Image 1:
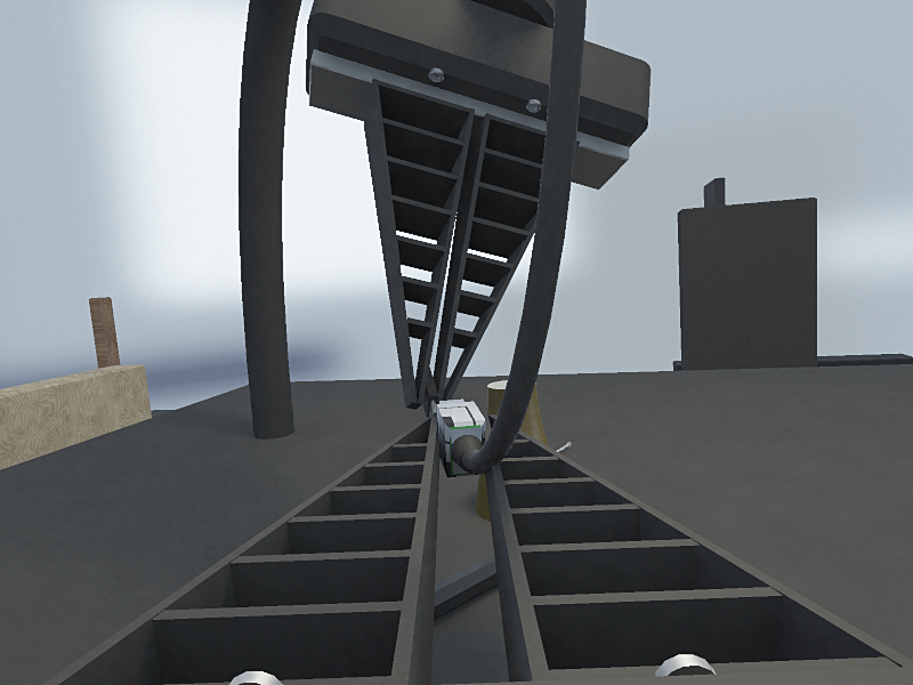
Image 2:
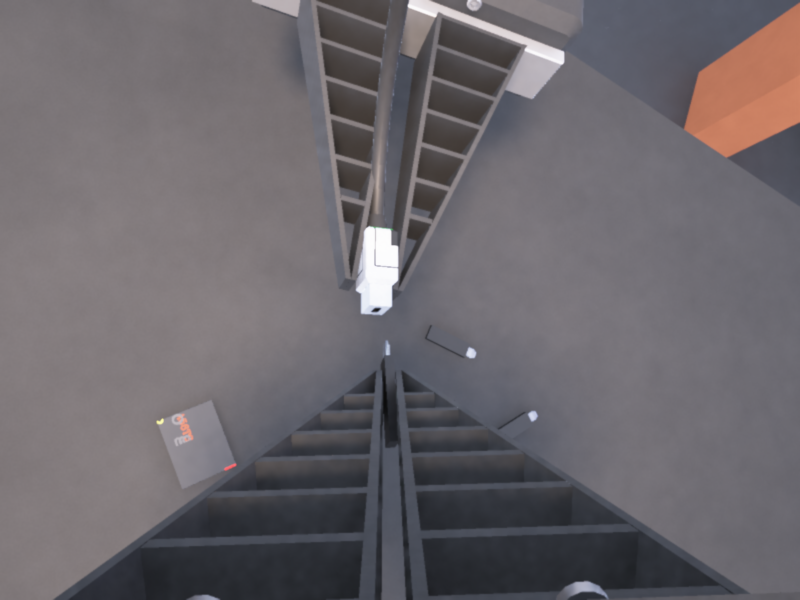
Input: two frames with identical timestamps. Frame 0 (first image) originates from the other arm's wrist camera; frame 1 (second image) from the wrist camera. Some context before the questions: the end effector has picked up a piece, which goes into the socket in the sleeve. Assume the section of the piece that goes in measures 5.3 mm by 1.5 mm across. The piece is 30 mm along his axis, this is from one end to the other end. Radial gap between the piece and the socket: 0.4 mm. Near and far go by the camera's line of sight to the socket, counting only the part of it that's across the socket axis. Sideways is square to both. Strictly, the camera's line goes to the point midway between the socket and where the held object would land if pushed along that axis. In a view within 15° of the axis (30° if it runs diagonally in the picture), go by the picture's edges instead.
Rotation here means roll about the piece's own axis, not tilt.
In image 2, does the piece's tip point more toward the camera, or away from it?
away
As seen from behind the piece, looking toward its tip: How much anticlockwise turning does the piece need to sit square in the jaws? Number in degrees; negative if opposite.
+9.6
